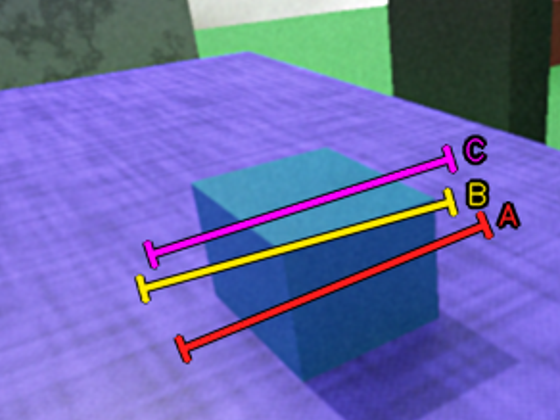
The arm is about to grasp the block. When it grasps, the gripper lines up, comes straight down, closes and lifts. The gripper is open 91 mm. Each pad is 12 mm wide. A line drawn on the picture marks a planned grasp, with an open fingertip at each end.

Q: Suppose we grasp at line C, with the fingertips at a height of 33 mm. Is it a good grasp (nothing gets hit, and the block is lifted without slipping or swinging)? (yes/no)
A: yes
